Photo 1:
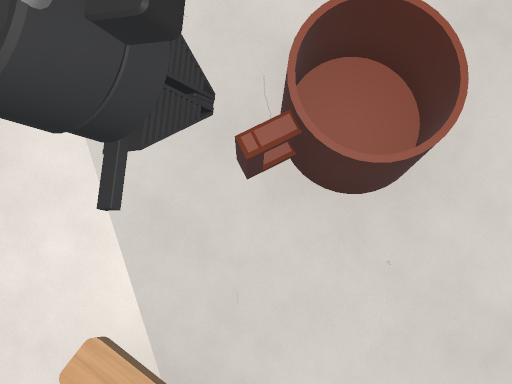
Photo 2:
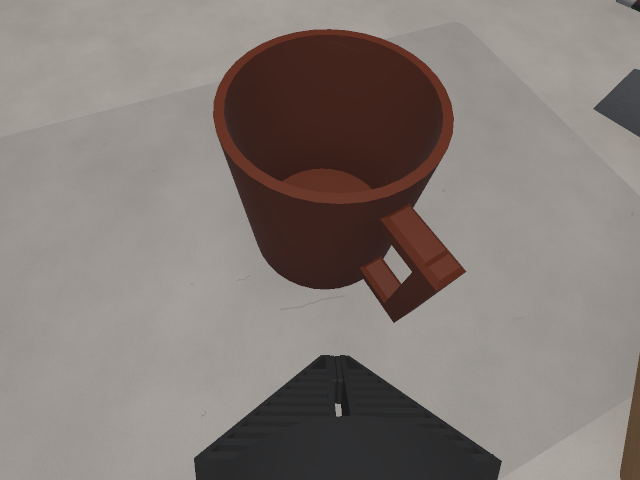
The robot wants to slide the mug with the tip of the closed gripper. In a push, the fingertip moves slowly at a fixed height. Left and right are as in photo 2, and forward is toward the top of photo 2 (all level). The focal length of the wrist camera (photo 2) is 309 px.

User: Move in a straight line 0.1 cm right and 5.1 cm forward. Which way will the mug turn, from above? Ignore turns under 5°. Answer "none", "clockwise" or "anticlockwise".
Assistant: none
